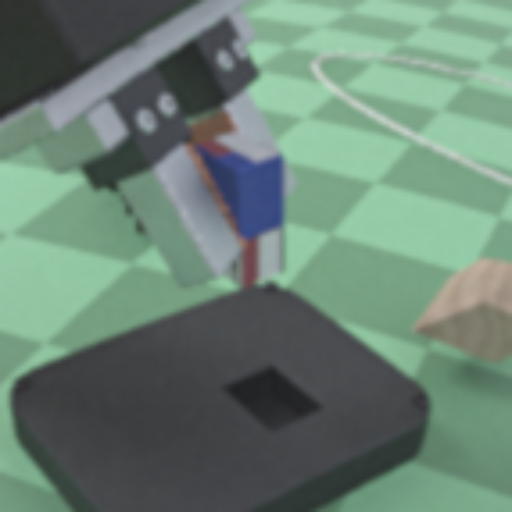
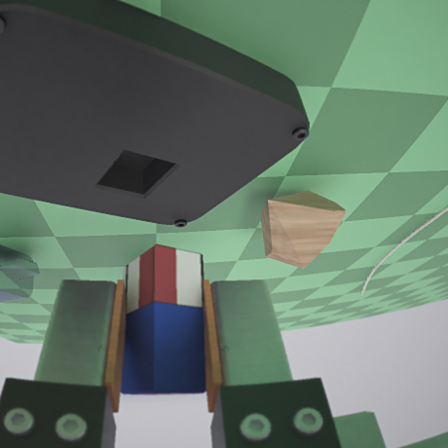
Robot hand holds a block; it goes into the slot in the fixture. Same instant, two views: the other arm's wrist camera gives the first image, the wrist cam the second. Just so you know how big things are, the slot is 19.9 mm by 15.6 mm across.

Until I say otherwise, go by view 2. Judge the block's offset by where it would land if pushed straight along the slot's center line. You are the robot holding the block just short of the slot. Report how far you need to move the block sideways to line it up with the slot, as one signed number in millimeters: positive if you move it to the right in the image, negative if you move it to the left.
-5.7 mm
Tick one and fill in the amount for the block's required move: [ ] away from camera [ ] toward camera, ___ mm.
Away from camera, 11.8 mm
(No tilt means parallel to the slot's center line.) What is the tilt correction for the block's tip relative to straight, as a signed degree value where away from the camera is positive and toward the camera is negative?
-2°
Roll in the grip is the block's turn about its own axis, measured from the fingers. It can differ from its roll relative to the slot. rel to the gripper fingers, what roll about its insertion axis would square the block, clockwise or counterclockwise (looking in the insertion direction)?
counterclockwise
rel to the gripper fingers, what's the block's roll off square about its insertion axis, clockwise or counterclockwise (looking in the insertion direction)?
clockwise
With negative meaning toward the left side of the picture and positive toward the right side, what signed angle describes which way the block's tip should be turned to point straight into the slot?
-3°
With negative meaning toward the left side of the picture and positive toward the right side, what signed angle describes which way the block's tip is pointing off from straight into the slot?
+3°
